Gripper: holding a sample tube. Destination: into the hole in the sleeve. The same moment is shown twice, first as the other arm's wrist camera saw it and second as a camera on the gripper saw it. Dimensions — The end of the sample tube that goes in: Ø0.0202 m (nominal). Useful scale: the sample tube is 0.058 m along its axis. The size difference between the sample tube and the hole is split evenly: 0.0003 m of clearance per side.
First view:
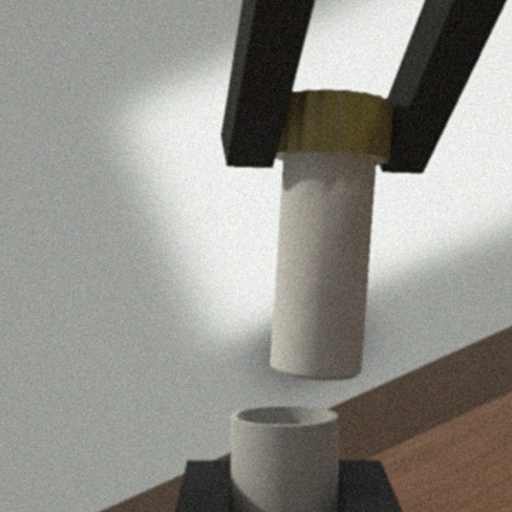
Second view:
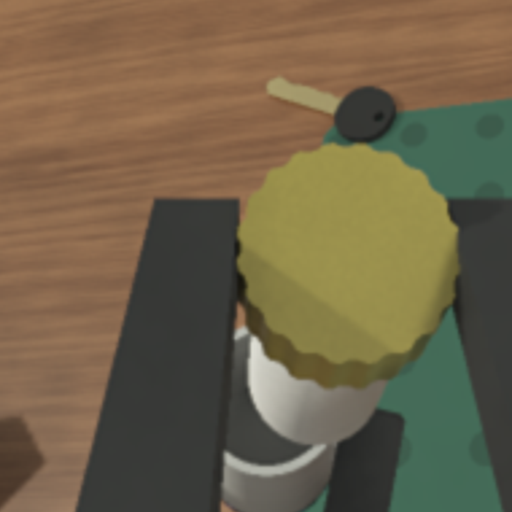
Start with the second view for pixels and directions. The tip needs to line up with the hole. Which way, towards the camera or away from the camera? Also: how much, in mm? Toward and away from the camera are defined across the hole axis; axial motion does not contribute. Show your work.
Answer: The second view: tip at (315, 375), hole at (267, 396)
The first view: tip at (315, 371), hole at (284, 414)
Let g be the gap along the axis, d the offset away from the second view's camera, and s the offset to the right in the second view
s ≈ 7.3 mm
In the second view it looks 2.5 mm out along the axis: 0.3 g + 0.95 d - 0.06 s = 2.5
In the first view it looks 9.4 mm out along the axis: 0.98 g + 0.18 d + 0.05 s = 9.4
Solving: g = 9.2 mm, d = 0.2 mm
So: towards, 0.2 mm

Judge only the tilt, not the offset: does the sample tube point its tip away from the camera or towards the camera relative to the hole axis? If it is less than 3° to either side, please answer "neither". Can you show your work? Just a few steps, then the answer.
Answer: If it were straight, the sample tube would be seen about 18° from end-on
It's seen about 14° from end-on
Its rear end leans 18 - 14 = 4° towards the camera, so its tip points away from the camera
So: away

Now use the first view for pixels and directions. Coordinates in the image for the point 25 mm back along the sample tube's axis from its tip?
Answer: (322, 259)

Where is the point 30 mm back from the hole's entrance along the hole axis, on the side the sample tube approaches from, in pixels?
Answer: (282, 278)

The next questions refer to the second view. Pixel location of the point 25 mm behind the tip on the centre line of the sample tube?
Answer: (327, 330)

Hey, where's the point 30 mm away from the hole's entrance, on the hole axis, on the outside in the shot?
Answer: (264, 326)

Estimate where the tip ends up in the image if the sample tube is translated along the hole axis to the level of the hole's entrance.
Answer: (314, 395)

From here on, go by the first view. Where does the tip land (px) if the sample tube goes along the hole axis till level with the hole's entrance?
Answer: (315, 413)

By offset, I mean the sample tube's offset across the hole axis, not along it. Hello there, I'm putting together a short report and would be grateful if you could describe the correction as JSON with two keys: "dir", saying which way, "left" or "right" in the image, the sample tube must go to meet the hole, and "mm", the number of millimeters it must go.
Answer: {"dir": "left", "mm": 7.0}

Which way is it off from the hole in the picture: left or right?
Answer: Right
